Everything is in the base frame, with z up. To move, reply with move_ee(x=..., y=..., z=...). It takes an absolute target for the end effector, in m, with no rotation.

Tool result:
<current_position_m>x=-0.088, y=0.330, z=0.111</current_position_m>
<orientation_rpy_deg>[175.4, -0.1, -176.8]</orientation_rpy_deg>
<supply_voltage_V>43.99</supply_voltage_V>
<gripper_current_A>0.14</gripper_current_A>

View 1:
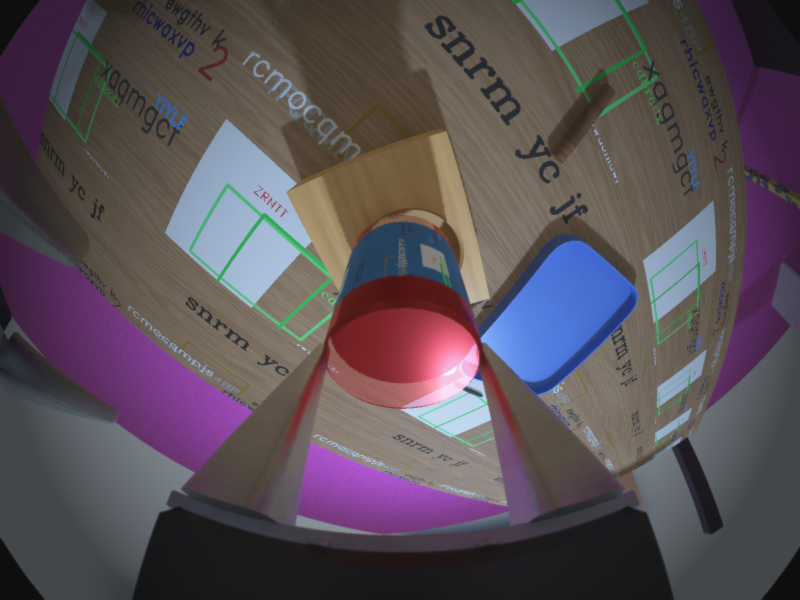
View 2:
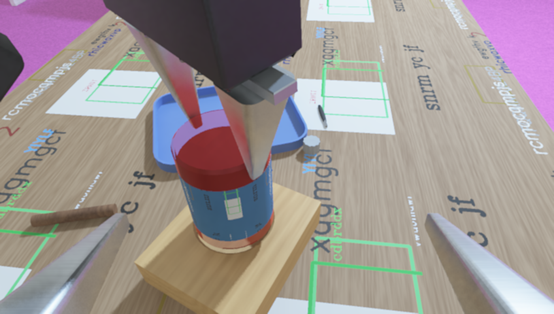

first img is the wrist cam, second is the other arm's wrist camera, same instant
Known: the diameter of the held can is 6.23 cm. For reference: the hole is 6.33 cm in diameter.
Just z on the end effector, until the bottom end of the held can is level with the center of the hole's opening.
move_ee(x=-0.088, y=0.330, z=0.100)
